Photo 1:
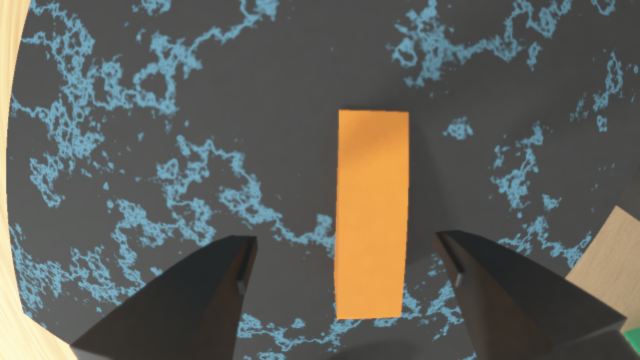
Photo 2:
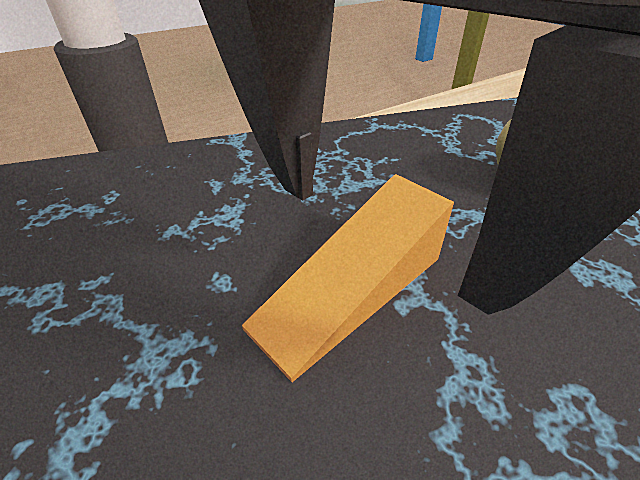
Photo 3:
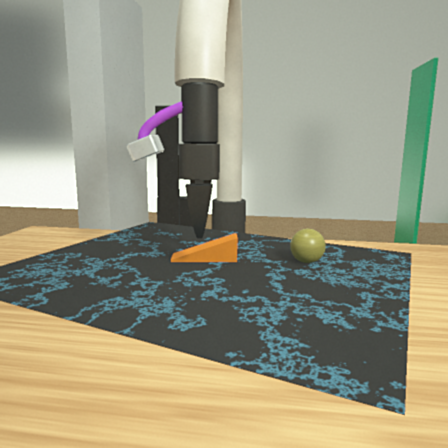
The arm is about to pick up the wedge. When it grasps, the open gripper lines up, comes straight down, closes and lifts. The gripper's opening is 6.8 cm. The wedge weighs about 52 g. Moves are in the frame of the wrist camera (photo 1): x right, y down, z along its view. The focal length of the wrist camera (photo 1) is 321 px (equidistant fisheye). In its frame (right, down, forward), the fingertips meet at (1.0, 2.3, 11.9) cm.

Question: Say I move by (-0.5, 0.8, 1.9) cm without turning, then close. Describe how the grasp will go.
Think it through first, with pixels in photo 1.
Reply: Open fingertips: (255, 251) and (407, 249)
Their height above the table: 3.0 cm
Way in: clear.
Between the pads: nothing. They close 0.6 cm short of it.
Answer: The fingers miss it, and close on air.
